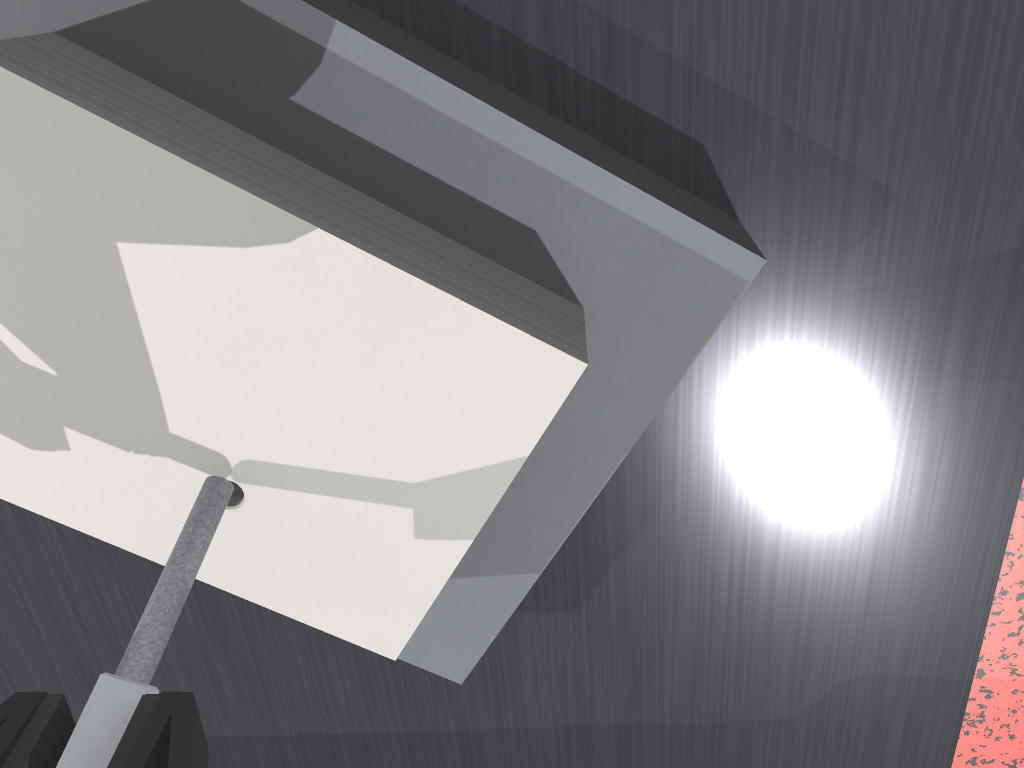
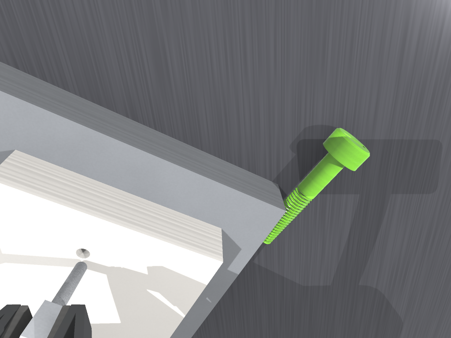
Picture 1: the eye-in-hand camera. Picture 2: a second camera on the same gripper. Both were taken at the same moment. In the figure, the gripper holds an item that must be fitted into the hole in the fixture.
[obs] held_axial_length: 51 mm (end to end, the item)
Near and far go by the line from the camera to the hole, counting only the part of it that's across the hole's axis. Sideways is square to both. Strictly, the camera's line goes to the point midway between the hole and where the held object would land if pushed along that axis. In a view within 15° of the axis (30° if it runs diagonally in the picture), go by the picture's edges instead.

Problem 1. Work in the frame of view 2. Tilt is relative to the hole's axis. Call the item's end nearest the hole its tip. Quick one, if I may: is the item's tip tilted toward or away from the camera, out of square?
Away
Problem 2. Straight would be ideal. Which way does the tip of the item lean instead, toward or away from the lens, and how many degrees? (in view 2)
Away from the lens, 21°
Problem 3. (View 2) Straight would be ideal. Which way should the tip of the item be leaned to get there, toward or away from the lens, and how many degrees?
Toward the lens, 21°
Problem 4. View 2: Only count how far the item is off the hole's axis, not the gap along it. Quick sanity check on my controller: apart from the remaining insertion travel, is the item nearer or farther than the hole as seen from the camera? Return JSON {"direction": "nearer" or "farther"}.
{"direction": "farther"}
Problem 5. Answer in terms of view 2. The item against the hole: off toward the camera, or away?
away
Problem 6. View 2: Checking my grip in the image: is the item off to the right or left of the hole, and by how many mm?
Right, 1.4 mm
